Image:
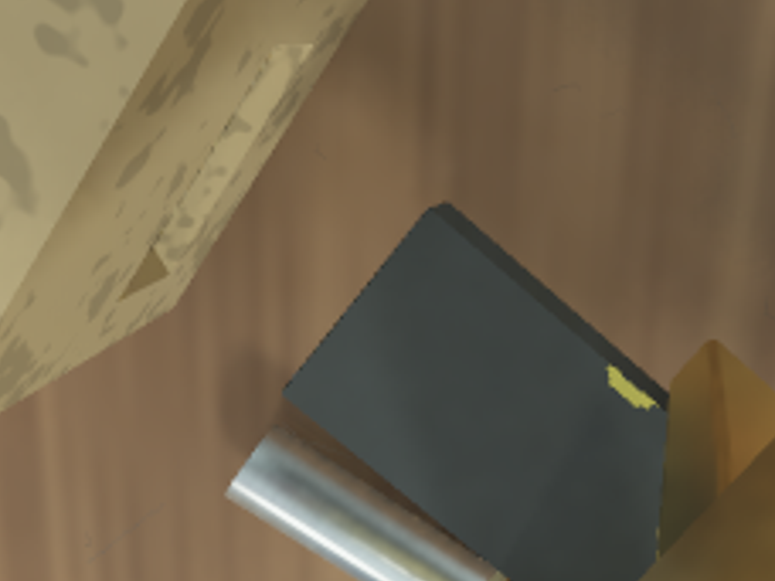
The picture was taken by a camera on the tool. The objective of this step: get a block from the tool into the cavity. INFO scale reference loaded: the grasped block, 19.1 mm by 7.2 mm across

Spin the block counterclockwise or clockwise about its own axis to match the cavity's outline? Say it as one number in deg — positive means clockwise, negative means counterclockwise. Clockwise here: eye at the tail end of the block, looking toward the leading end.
0

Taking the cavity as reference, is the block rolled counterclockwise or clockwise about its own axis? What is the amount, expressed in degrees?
0 degrees

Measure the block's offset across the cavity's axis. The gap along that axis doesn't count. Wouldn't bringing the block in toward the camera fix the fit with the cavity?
No

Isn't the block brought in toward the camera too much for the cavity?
Yes

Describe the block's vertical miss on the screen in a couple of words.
Too far down

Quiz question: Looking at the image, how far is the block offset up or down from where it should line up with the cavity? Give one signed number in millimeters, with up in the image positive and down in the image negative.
-1.5 mm

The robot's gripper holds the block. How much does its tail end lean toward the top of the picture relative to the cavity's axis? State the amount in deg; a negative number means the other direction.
-5

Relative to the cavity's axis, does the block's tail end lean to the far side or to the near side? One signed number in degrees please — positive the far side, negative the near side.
-4

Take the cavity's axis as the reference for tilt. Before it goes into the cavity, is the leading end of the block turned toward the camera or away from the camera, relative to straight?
away

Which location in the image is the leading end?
[364, 295]

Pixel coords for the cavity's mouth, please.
[217, 169]

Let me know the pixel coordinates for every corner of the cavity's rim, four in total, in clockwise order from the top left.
[269, 65], [296, 64], [173, 260], [137, 278]

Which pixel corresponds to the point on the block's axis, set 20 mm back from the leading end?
[555, 456]

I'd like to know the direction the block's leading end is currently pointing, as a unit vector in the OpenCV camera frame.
[-0.75, -0.64, -0.15]

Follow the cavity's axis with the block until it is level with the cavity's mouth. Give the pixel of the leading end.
[196, 178]
